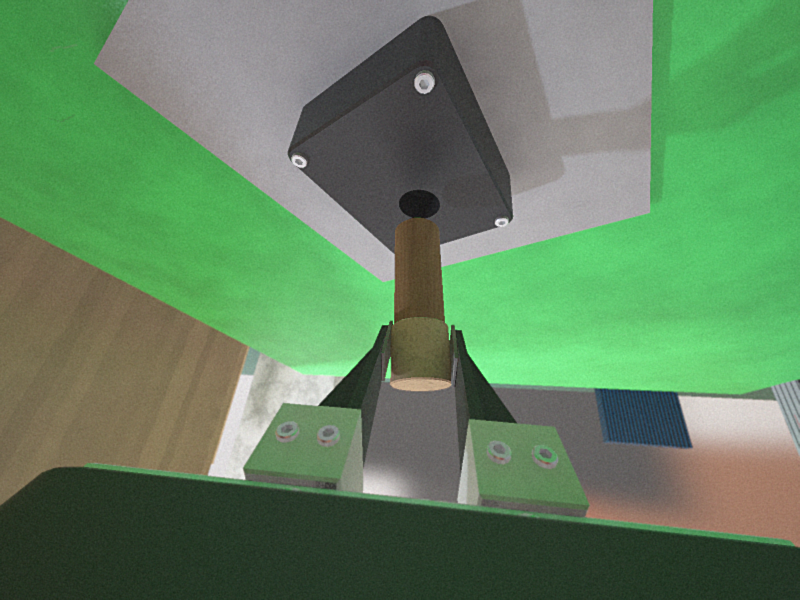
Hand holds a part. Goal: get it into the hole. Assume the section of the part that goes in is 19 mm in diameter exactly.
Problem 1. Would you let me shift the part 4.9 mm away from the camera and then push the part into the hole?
Not yet. Swing the part's back end 5° left, pivoting on its tip. Then make that move, and push it straight in.
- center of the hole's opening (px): (419, 205)
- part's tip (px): (416, 229)
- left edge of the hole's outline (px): (398, 203)
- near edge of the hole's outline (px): (420, 189)
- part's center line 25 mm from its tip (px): (418, 279)
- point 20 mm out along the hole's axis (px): (416, 239)
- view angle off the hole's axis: 47°
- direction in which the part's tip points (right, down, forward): [0.00, -0.90, 0.44]
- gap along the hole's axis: 18.0 mm
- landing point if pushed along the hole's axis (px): (419, 197)
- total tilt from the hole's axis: 5°
